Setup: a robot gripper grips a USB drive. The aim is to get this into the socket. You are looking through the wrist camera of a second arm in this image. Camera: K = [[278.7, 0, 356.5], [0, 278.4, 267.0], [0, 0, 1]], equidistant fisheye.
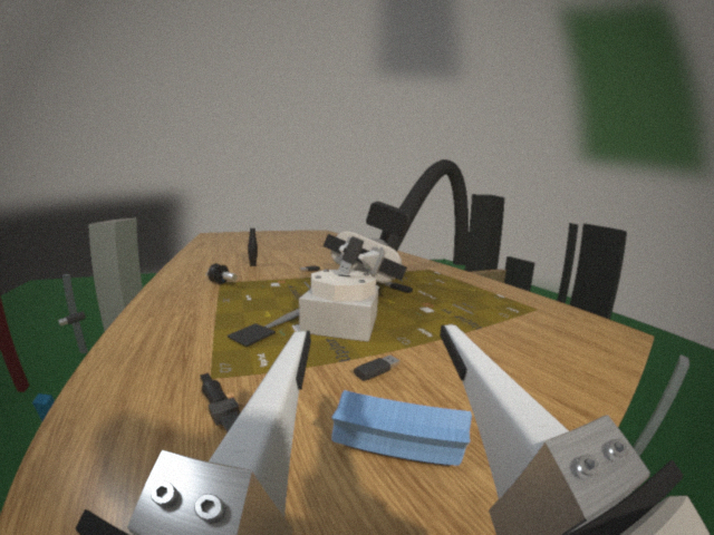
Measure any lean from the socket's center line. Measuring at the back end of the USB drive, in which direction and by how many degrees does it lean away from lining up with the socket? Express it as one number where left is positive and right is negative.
-20°
